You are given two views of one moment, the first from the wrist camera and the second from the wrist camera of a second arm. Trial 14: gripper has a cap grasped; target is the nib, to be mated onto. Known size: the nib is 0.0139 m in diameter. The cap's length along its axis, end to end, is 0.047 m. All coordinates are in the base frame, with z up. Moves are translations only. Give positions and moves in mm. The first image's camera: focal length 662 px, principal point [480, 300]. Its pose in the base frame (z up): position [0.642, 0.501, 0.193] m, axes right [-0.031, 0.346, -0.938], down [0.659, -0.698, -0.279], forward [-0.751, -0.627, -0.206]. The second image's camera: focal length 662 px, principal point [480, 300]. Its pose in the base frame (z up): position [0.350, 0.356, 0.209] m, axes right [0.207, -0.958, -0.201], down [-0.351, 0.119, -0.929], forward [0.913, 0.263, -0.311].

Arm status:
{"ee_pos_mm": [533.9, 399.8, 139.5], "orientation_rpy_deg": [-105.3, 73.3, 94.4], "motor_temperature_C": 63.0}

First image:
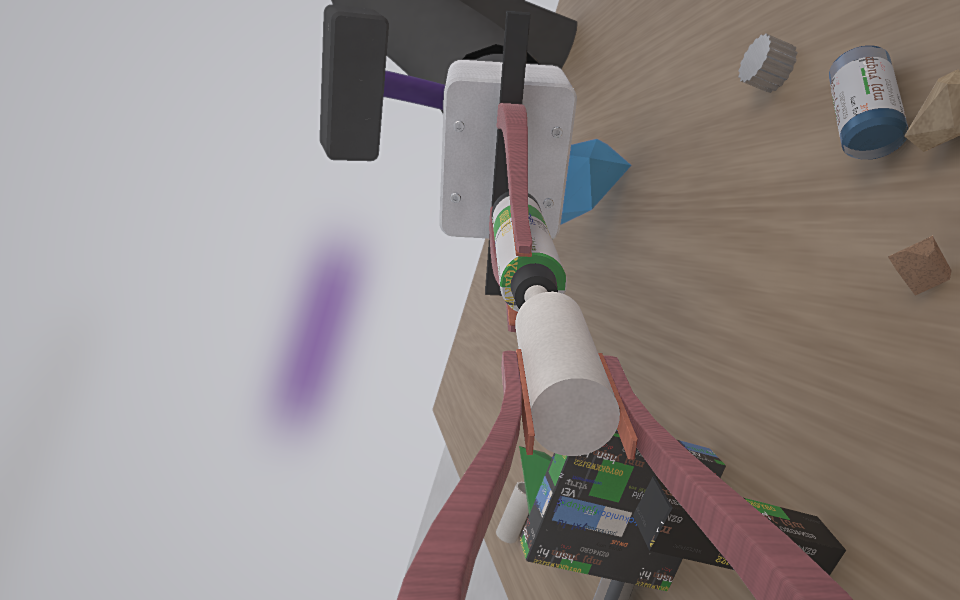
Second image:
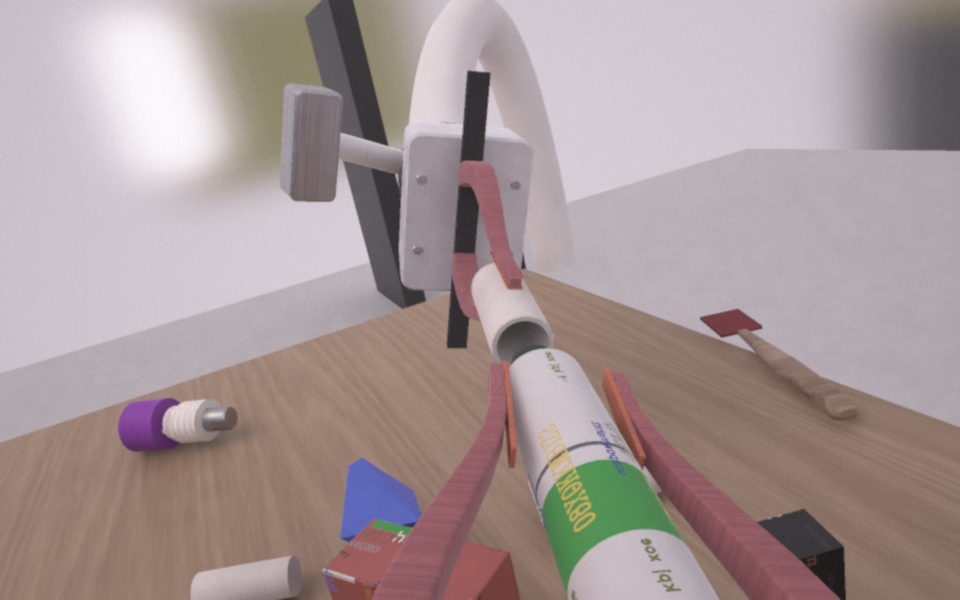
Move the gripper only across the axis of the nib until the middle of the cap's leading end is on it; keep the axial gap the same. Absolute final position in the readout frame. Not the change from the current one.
[533.7, 399.9, 141.5]
